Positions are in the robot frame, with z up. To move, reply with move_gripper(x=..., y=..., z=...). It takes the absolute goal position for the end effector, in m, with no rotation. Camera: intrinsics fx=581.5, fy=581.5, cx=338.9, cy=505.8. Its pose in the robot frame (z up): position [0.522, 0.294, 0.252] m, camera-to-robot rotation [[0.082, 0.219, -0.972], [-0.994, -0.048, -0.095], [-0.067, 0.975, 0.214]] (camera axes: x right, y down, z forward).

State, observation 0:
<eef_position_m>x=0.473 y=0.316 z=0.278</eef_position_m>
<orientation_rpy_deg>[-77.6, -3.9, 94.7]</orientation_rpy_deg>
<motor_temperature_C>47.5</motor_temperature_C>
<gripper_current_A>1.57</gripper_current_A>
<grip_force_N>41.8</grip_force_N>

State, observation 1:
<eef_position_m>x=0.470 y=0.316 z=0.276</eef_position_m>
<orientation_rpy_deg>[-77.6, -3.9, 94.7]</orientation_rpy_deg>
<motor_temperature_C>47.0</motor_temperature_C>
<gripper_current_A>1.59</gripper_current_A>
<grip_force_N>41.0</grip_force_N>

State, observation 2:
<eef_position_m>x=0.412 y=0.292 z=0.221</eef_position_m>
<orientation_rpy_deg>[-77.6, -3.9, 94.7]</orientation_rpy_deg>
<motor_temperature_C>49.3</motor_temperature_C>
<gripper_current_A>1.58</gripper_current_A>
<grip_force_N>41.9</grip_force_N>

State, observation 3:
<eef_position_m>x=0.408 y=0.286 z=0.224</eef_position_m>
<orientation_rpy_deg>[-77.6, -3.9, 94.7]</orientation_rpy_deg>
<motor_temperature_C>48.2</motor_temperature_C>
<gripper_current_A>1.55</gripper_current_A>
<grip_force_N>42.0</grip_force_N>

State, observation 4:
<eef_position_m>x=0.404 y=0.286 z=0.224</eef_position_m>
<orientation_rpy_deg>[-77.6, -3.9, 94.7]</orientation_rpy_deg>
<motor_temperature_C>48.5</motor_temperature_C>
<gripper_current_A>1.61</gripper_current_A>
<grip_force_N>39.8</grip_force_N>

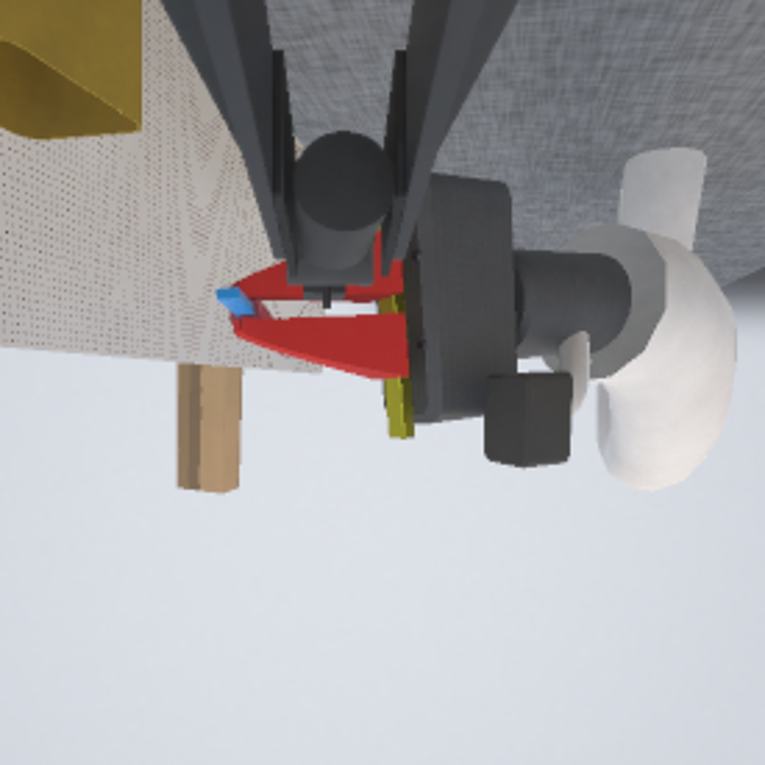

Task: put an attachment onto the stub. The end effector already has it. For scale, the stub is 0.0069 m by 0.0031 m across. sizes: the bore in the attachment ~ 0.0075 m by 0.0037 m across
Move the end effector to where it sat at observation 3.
move_gripper(x=0.408, y=0.286, z=0.224)
